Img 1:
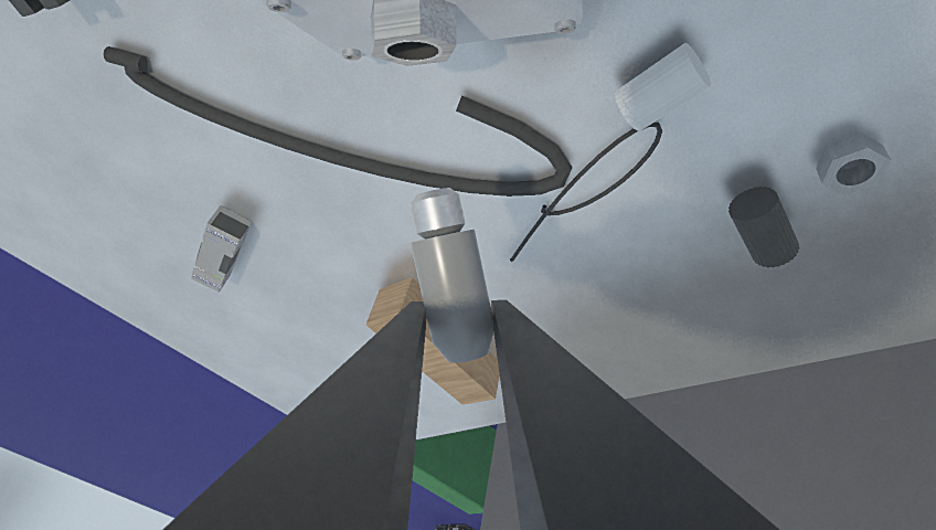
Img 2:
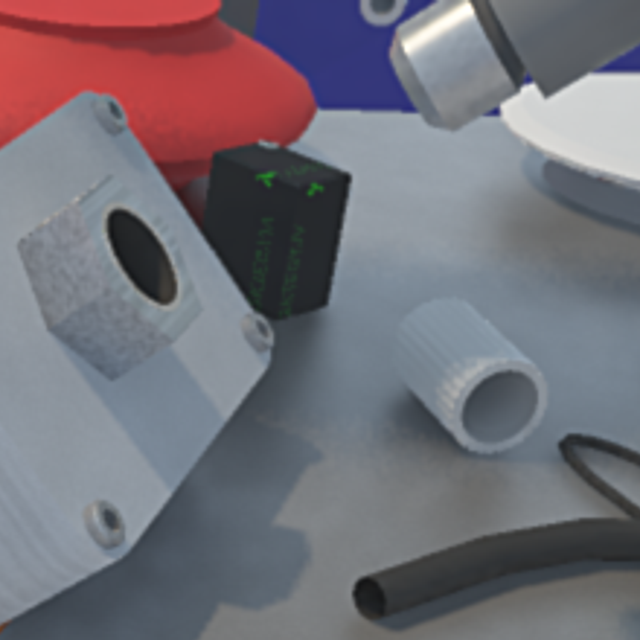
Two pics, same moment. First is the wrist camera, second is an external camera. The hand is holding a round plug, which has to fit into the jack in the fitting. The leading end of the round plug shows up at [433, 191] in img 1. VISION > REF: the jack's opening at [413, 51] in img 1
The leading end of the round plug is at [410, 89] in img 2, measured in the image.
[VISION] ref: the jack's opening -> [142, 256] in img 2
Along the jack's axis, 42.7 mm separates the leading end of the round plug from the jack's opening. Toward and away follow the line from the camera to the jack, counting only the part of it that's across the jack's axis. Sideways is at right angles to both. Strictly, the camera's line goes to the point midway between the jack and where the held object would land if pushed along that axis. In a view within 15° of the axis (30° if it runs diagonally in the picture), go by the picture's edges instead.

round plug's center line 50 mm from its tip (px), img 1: [466, 347]
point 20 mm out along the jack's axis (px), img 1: [414, 117]
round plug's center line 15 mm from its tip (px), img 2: [515, 24]
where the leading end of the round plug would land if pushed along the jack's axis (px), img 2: [160, 257]
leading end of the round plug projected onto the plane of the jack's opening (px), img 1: [430, 51]
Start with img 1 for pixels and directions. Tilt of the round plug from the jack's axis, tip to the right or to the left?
left
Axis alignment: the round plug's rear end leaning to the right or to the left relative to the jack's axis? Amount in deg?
right, 11 deg
